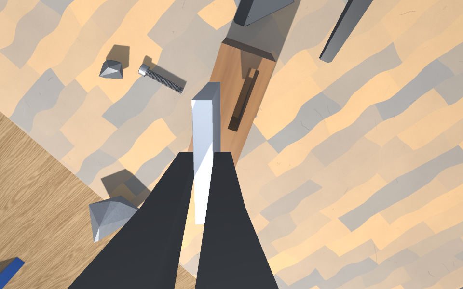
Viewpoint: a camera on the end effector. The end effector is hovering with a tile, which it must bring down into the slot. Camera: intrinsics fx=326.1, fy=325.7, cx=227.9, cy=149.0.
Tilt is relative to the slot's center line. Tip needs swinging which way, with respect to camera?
Toward the camera.

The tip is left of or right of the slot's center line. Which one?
Left

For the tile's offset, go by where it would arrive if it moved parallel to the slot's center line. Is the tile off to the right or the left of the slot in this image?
The left

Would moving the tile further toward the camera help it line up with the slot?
Yes

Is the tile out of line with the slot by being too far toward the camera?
No

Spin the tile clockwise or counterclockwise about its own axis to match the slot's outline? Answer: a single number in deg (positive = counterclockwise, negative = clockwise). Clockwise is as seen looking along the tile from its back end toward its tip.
-19

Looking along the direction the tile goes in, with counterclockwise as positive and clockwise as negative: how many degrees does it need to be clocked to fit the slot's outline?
-19°

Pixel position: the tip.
(214, 120)

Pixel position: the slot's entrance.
(242, 101)

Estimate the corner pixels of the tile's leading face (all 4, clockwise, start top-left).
(208, 81), (220, 81), (220, 157), (209, 157)

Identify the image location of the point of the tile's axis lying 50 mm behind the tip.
(209, 140)

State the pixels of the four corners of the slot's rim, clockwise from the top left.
(249, 67), (259, 71), (236, 131), (227, 128)

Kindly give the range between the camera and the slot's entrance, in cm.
23.5 cm

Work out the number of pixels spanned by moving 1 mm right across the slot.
1.4

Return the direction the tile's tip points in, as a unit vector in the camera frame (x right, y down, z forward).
[0.01, -0.27, 0.96]

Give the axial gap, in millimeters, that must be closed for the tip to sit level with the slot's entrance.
Can't tell exactly when looking along the axis: about 27 to 51 mm. A side view would help.

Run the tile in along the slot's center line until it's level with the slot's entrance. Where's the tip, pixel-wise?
(219, 104)
